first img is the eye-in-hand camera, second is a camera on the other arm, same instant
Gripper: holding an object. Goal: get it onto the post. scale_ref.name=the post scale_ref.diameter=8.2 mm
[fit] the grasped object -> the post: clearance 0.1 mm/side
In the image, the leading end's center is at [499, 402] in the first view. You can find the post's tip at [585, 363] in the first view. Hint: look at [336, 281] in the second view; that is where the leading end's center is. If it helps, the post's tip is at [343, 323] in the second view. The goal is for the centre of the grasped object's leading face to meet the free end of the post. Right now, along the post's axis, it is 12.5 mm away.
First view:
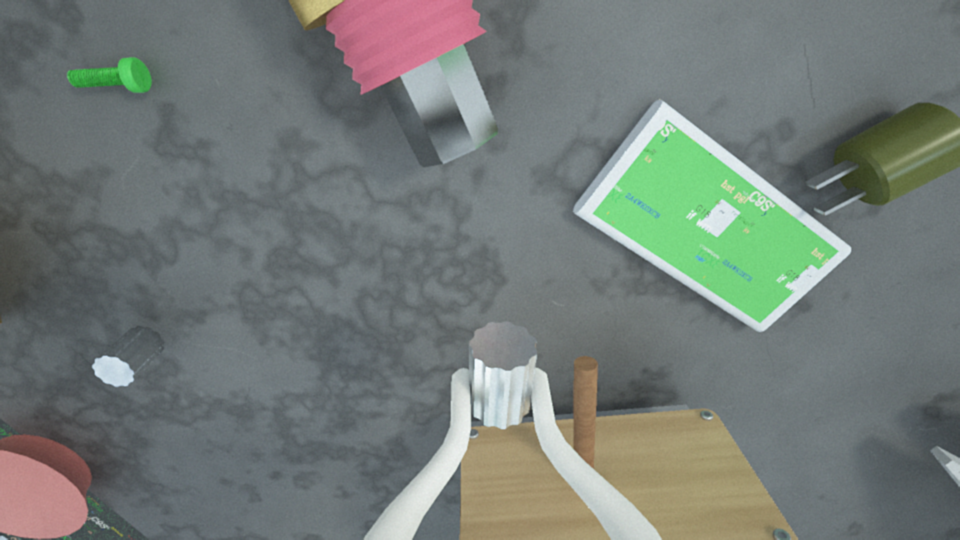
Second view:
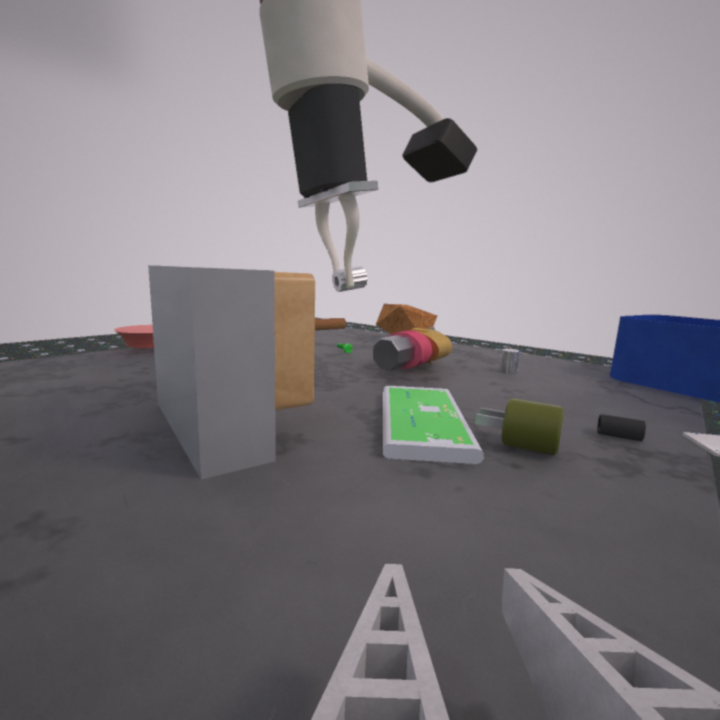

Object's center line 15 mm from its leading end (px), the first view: [501, 367]
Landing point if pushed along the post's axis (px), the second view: [322, 281]
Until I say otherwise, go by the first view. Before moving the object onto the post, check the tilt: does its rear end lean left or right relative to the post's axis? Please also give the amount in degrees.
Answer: 7° right
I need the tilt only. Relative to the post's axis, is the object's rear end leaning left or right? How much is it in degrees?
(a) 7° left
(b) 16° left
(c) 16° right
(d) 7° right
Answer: d
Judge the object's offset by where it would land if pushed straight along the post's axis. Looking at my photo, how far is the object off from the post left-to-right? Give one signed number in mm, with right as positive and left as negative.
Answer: -27.3 mm
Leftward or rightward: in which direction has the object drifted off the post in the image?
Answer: Leftward
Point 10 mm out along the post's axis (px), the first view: [586, 340]
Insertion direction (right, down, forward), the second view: [-0.82, 0.09, -0.56]
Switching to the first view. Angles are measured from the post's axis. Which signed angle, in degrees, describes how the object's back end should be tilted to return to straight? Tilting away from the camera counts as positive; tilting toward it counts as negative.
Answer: +9°
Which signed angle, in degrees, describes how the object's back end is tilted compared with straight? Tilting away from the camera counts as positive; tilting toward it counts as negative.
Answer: -9°
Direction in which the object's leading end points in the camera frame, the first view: [-0.01, 0.79, 0.62]
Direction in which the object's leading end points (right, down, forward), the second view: [-0.87, 0.24, -0.43]
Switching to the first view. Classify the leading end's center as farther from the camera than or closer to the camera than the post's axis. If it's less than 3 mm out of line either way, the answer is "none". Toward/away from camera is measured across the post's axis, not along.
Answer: Closer
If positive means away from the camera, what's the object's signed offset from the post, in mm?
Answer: -33.1 mm
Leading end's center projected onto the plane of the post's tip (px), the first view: [502, 434]
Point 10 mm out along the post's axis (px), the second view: [354, 322]
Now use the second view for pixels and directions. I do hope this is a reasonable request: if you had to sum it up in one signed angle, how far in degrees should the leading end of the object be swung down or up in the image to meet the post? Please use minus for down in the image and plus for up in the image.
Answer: +10°
